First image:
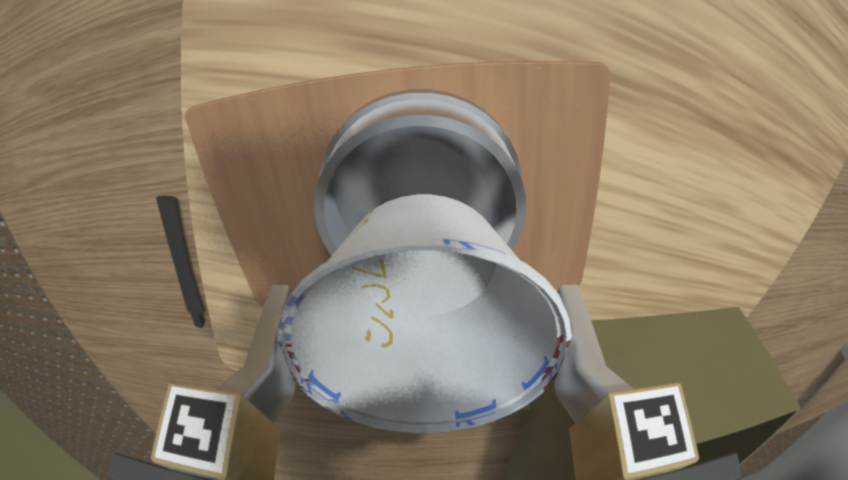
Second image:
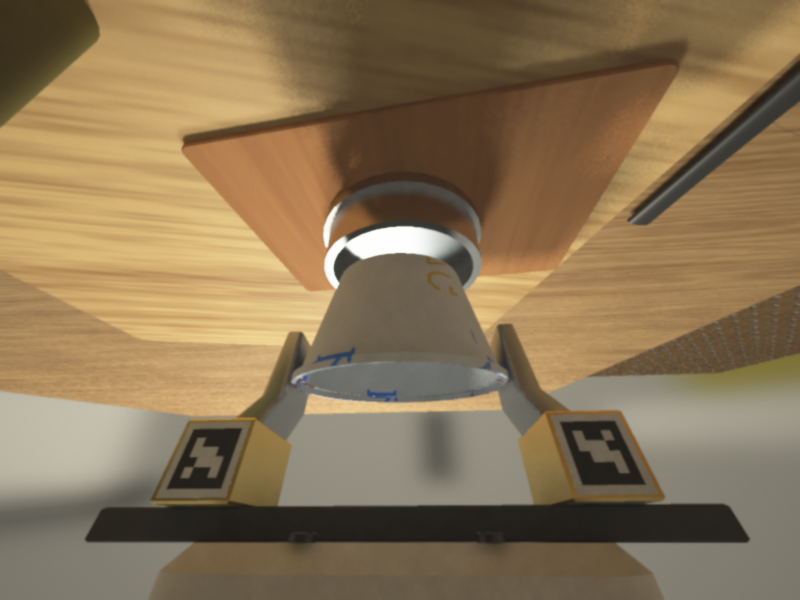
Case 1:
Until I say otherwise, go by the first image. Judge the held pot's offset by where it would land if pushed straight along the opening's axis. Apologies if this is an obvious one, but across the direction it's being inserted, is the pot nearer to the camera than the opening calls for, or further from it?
further
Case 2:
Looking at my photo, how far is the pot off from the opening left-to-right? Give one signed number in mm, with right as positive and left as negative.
+1 mm
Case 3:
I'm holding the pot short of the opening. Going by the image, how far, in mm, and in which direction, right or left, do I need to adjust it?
1 mm, left
